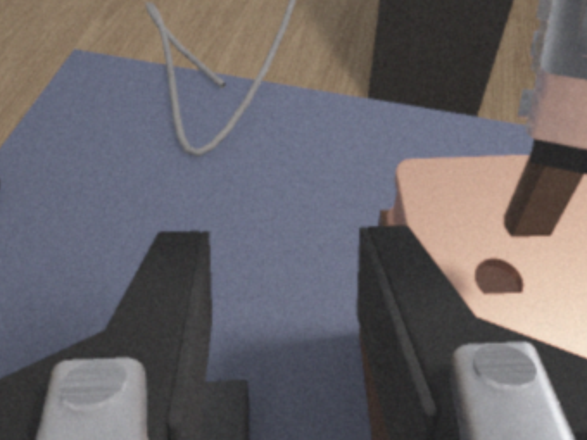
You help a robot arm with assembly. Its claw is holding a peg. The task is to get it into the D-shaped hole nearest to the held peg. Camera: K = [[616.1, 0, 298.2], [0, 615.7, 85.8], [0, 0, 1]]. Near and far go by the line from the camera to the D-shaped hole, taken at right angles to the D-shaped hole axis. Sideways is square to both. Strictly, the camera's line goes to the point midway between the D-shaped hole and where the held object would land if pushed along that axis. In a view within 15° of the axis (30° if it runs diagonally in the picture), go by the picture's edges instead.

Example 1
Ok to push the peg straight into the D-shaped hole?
Yes. It's lined up and straight, so push it straight in.
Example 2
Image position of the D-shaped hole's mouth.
[498, 279]
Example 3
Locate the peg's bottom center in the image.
[526, 225]
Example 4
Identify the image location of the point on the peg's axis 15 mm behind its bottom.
[544, 189]
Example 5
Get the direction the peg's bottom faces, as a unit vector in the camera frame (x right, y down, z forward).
[-0.01, 0.71, 0.70]
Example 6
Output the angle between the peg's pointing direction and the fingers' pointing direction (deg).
7
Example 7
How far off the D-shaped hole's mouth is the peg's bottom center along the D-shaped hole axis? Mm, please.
27.1 mm
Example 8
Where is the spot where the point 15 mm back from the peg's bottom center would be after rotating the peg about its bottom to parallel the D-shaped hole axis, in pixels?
[544, 189]
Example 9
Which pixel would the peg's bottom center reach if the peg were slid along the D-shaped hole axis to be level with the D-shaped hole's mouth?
[500, 279]
